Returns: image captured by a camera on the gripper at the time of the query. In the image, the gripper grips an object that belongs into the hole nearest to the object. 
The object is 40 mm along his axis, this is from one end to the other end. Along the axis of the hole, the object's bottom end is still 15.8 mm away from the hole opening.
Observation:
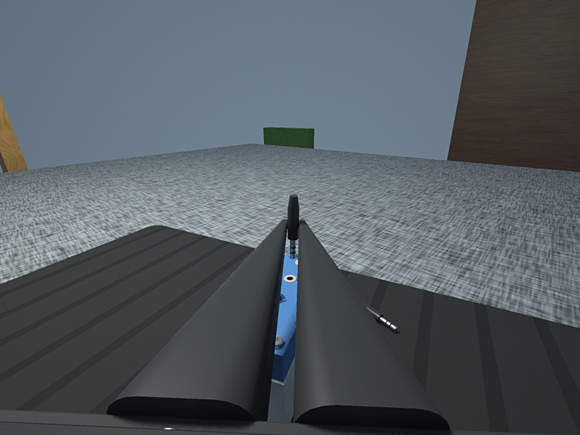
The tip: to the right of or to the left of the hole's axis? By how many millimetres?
Right, 2.0 mm
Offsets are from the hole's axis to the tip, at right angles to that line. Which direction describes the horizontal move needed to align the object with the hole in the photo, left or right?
Left
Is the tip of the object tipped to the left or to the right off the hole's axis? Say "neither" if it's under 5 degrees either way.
neither
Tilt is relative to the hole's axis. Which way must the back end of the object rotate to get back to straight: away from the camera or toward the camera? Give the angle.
Away from the camera, 2.5°
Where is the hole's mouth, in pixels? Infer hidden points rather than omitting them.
[289, 278]
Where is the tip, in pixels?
[292, 258]
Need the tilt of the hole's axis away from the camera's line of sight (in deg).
56.6 degrees
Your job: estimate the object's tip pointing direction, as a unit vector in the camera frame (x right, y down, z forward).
[-0.01, 0.92, 0.40]
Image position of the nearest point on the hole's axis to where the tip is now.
[289, 256]
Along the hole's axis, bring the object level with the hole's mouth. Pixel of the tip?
[293, 280]
